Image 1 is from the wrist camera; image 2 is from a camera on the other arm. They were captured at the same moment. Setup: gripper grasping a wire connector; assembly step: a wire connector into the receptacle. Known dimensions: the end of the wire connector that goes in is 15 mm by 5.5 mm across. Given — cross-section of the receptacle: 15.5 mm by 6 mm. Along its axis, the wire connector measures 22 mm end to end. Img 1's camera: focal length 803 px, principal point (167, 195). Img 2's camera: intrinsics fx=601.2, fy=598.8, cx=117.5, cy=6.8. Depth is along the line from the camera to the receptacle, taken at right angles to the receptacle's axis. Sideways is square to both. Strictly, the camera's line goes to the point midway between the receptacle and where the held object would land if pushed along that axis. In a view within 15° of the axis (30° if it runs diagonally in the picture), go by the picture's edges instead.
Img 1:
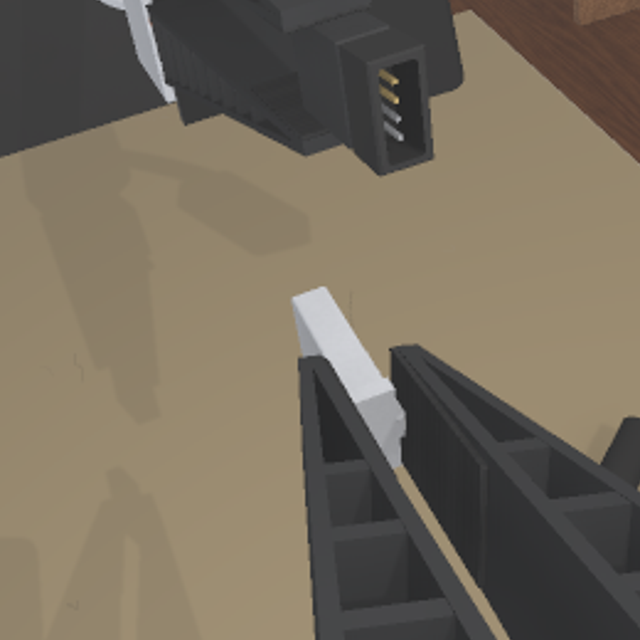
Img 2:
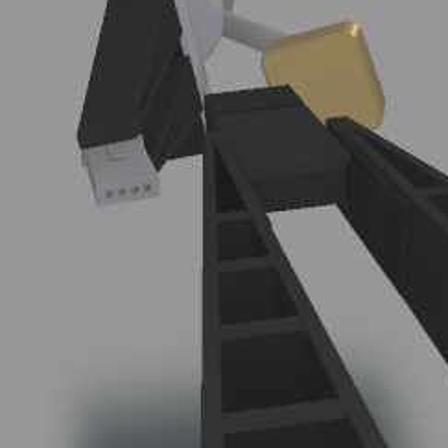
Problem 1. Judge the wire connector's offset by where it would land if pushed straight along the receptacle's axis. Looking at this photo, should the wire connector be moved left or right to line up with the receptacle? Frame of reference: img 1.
It should be moved right.
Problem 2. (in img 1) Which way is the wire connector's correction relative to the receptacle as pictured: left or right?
Right
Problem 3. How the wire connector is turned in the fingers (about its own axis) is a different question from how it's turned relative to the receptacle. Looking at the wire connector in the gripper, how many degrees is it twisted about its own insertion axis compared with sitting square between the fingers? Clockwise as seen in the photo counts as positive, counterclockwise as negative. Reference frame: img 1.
-10.6°
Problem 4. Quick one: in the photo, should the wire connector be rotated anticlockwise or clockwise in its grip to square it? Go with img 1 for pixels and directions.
It should be rotated clockwise in its grip.
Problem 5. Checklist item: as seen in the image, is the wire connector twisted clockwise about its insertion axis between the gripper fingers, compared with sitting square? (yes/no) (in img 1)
No
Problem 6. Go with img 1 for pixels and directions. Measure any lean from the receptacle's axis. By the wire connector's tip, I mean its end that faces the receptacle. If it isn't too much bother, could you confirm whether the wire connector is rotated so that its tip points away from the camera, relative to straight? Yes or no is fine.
No
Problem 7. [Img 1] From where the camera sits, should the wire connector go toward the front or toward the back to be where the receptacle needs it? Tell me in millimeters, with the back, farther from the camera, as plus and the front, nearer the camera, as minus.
-14.5 mm
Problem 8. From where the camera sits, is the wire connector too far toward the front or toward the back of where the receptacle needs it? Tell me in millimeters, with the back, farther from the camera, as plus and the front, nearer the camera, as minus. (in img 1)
+14.5 mm
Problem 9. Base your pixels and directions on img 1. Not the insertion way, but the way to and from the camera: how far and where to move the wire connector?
14.5 mm closer to the camera
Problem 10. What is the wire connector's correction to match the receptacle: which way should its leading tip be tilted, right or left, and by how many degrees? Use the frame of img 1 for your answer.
Left, 4.3 degrees
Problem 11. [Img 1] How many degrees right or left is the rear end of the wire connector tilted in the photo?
4.3° left.
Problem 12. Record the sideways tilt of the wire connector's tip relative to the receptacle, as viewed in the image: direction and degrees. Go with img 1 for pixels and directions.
Right, 4.3°
